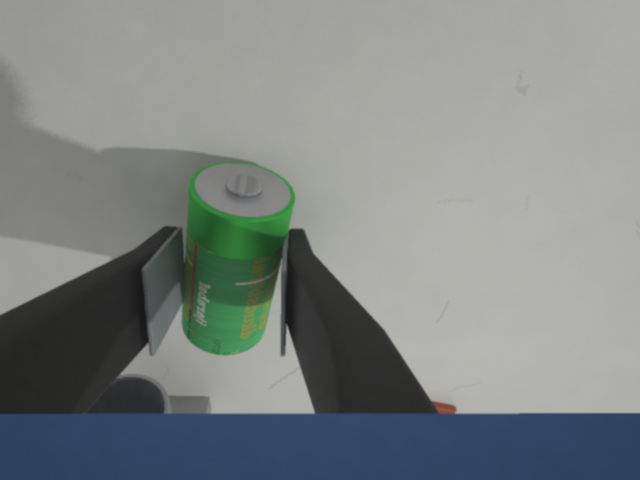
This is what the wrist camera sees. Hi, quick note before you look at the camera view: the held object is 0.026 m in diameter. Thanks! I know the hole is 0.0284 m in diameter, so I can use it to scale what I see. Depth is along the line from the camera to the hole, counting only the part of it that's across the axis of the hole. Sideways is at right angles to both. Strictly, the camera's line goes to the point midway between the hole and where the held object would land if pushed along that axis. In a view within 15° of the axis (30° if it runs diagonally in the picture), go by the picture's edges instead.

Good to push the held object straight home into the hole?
Not yet. Tilt the held object's tail end 9° to the left and 4° further from the camera, pivoting on its tip. Shift the held object 37 mm to the left and 2 mm nearer to the camera. Then guide it straight in.
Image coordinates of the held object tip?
[224, 321]
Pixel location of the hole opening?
[118, 415]
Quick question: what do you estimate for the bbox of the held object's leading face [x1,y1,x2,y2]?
[181, 291, 265, 356]
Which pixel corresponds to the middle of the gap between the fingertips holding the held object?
[234, 262]
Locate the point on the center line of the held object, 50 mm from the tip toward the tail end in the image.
[243, 188]
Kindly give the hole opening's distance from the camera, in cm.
16.8 cm
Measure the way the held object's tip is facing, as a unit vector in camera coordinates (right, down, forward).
[-0.21, 0.76, 0.61]
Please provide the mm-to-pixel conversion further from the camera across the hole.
2.7
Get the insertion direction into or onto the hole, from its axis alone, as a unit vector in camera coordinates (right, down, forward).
[-0.04, 0.78, 0.62]
